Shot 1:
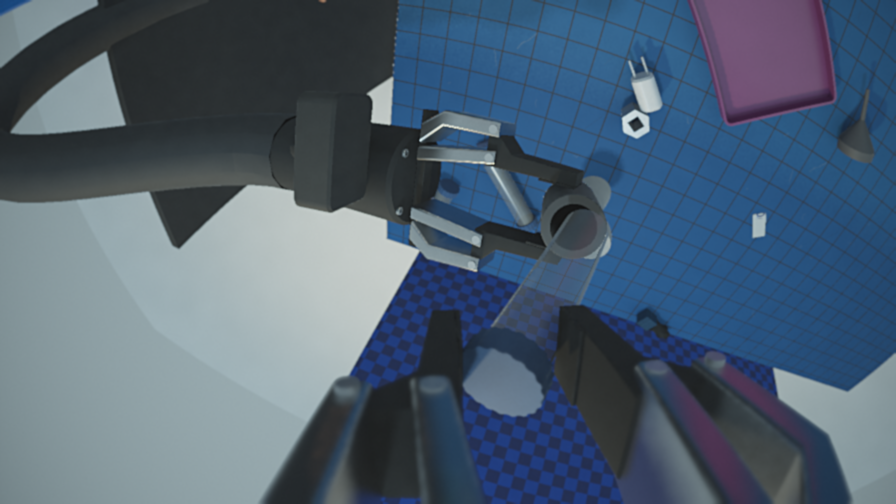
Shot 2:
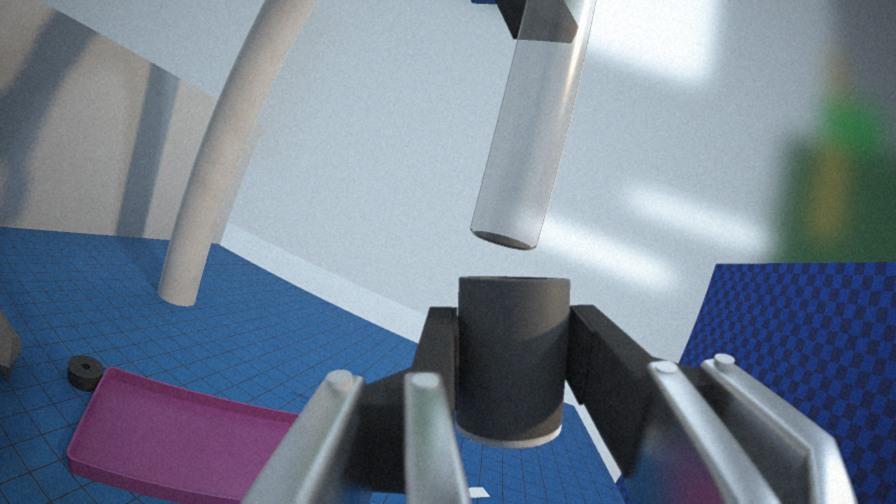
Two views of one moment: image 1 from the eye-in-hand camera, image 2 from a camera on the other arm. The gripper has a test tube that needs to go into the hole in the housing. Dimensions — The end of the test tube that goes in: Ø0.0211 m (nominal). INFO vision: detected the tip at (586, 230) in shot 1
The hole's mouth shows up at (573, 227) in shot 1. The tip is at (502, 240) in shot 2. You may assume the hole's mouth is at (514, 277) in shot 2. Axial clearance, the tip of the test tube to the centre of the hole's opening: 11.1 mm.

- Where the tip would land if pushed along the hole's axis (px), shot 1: (584, 223)
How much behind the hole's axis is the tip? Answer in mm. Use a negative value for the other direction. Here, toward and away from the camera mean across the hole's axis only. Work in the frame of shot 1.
-0.9
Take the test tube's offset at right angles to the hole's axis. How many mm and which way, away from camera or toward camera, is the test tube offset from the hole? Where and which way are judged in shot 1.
0.9 mm toward the camera.
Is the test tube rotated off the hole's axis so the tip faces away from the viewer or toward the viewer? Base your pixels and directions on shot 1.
Toward
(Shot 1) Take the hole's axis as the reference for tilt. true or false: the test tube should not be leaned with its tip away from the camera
false
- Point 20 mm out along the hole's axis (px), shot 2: (515, 209)
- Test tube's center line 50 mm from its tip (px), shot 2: (543, 80)
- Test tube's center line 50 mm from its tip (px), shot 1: (552, 291)
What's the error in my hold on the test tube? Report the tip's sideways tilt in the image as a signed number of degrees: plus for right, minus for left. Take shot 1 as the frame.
19°
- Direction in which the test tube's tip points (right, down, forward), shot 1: [0.51, -0.48, 0.71]
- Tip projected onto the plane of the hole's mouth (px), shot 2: (501, 277)
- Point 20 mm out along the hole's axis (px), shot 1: (576, 240)
